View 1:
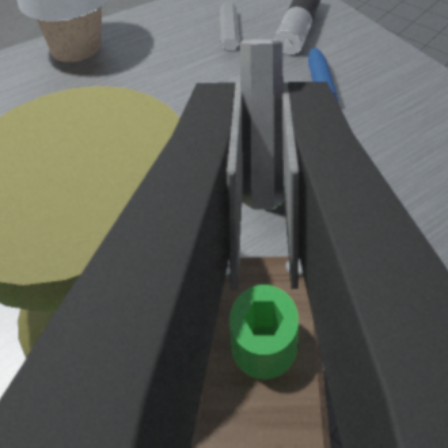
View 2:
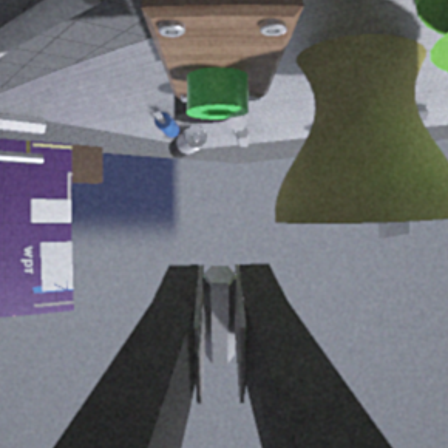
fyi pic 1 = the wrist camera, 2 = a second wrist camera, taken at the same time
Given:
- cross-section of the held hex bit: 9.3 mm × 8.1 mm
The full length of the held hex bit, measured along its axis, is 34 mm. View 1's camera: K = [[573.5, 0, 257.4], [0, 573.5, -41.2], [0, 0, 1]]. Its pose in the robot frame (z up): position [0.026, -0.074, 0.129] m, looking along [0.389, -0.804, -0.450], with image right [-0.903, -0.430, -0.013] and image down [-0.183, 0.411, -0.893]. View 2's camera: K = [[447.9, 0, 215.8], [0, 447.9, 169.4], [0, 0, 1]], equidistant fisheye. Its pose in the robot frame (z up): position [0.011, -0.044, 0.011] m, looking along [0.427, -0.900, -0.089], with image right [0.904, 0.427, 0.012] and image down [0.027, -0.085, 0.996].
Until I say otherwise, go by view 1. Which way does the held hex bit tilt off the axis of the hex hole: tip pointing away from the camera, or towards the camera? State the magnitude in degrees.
Towards, 32°

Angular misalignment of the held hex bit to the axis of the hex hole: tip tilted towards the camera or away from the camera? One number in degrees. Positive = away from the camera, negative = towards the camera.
-32

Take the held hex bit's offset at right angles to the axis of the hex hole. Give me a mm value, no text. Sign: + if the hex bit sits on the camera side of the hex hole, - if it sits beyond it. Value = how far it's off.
2.8

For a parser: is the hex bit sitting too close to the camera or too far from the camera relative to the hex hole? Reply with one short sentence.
It is too close to the camera.

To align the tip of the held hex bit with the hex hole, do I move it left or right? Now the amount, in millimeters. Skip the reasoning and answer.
Left, 0.1 mm

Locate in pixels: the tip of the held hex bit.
(262, 203)

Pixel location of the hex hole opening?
(264, 317)

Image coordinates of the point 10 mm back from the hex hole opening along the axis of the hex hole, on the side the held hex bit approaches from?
(263, 292)

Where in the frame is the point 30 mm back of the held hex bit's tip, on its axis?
(261, 60)

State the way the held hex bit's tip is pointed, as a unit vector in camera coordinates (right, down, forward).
[0.01, 1.00, -0.09]

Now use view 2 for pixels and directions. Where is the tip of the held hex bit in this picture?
(219, 274)

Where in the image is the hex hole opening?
(217, 112)

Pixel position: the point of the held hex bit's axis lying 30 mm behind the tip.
(219, 346)

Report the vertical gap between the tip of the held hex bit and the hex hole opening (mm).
44.1 mm

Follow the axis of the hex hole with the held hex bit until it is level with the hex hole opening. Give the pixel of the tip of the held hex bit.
(217, 110)

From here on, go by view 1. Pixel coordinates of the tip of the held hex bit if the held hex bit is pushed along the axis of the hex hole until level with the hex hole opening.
(264, 329)

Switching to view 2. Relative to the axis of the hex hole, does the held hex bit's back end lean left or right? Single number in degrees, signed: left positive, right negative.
0

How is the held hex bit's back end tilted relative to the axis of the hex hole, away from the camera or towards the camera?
Away

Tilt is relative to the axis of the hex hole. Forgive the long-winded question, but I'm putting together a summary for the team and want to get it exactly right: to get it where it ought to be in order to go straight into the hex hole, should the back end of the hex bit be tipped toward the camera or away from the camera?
Toward
